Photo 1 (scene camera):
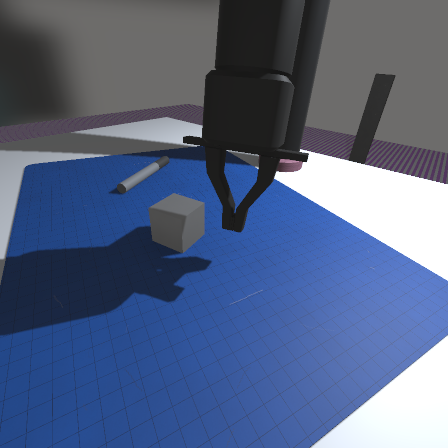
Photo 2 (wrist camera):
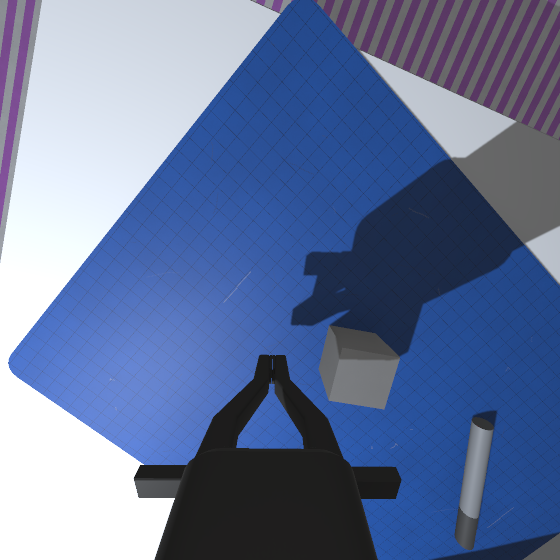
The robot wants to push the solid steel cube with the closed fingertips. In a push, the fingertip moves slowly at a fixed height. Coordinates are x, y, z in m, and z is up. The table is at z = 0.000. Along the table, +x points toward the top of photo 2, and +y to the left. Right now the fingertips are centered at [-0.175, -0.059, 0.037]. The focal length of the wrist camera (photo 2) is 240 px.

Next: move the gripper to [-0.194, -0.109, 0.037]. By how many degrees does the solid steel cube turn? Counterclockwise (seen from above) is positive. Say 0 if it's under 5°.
22

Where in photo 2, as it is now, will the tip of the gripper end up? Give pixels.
[338, 385]

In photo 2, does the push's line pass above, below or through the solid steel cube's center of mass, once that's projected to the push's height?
Below it
